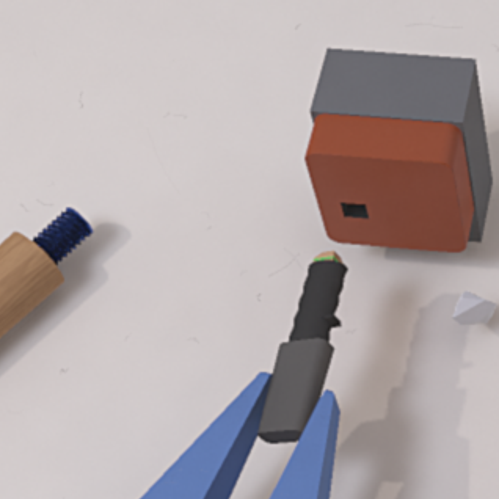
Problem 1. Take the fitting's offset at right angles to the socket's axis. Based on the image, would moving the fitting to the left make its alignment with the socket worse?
Yes
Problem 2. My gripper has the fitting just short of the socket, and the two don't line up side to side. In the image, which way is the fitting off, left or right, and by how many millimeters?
Left, 5 mm
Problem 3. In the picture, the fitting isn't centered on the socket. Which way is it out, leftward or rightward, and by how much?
Leftward, 5 mm
